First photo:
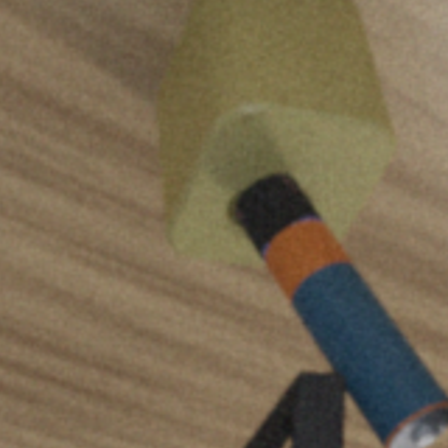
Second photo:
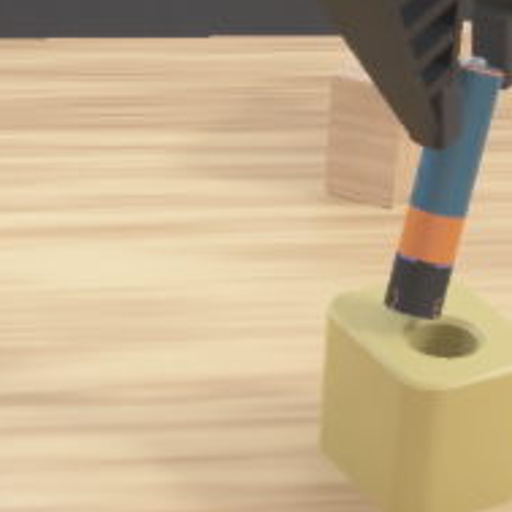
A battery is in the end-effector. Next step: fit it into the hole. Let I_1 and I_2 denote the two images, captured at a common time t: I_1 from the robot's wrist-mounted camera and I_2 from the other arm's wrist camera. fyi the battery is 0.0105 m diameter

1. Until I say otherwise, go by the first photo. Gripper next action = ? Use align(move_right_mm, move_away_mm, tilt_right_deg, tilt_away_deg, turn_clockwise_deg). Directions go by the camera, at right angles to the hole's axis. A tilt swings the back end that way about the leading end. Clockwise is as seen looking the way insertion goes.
align(0.0, 6.9, -19, 1, 0)
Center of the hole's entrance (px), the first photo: (268, 213)
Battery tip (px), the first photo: (265, 198)
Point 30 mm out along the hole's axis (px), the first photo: (297, 381)
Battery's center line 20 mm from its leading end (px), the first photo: (330, 296)
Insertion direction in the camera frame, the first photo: [-0.23, -0.71, 0.66]
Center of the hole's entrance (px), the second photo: (443, 336)
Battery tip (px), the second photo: (411, 310)
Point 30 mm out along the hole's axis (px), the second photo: (460, 182)
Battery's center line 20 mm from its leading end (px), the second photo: (439, 202)
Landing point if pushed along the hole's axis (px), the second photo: (410, 323)
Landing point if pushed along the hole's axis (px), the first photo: (263, 184)
